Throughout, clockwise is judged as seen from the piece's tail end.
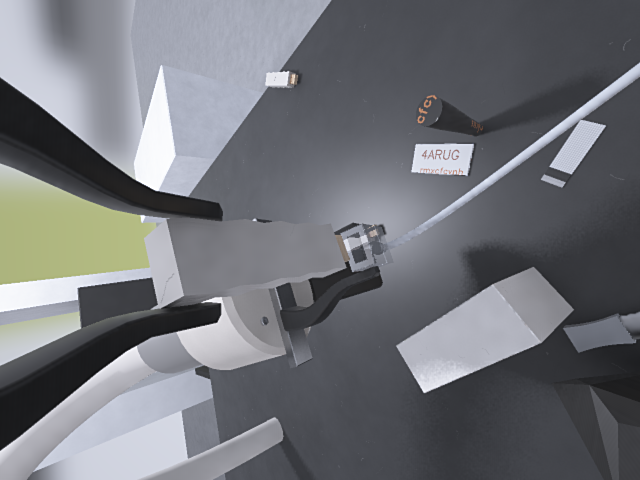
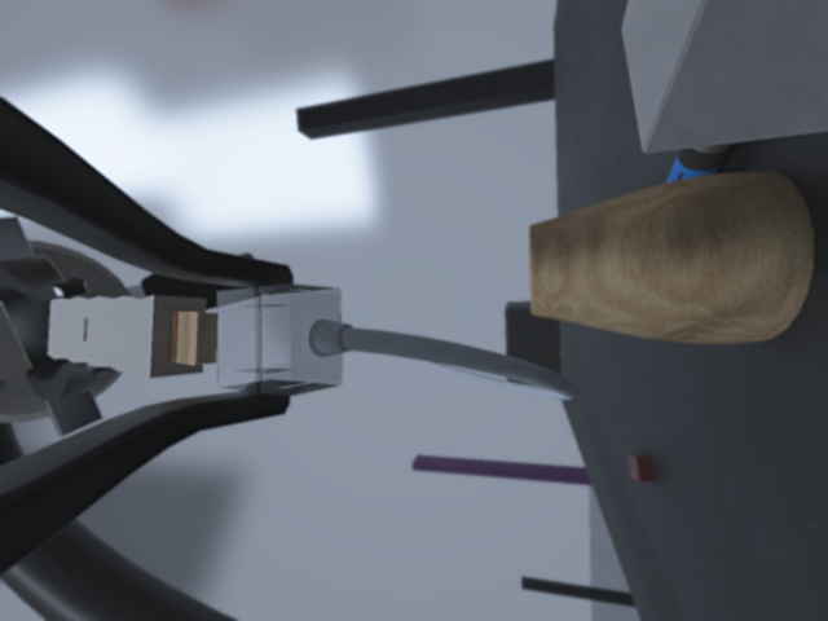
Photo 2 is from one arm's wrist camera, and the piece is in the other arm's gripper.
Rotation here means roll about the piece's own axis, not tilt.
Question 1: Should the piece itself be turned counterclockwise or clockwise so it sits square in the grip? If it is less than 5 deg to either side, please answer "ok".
Clockwise
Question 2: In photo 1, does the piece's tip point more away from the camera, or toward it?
Away
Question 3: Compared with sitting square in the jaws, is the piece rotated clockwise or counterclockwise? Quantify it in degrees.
19.1 deg counterclockwise
